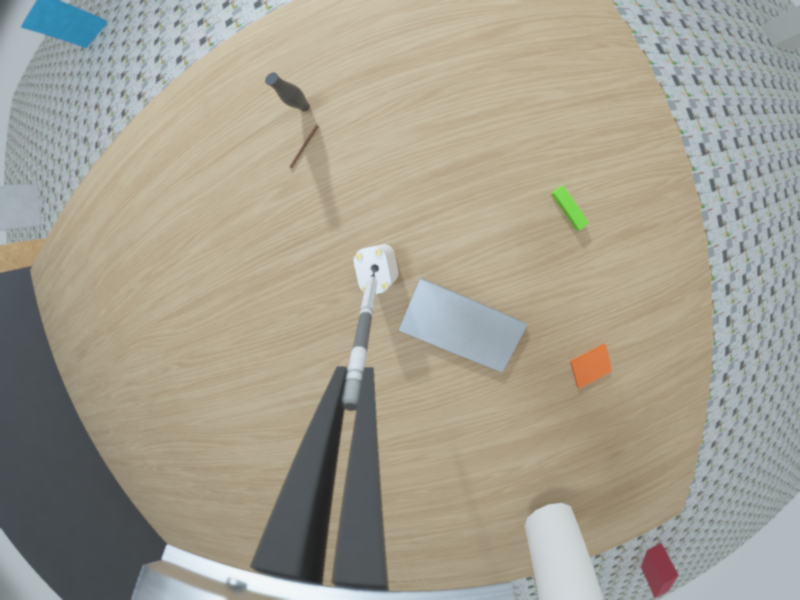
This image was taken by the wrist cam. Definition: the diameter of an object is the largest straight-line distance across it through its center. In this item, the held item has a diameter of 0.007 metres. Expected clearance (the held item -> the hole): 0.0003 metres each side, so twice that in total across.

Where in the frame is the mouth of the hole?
(374, 268)
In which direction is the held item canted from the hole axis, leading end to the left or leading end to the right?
left
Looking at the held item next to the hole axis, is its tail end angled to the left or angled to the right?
right
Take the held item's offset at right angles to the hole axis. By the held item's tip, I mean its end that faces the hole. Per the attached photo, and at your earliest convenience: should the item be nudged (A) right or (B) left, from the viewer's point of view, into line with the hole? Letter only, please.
B
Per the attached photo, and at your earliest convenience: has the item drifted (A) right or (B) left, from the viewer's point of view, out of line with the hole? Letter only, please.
A
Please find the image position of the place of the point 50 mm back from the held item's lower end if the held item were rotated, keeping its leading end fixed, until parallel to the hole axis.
(356, 282)
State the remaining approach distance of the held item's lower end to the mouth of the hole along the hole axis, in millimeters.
Unclear from nearly end-on: roughly 28 to 56 mm. A side view would help.
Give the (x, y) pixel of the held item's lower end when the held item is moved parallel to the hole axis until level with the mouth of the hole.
(384, 265)
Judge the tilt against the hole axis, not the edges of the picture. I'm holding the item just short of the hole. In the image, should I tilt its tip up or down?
Down
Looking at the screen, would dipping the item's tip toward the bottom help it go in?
Yes
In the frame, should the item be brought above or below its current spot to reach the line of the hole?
Below
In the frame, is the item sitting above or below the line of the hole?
Above
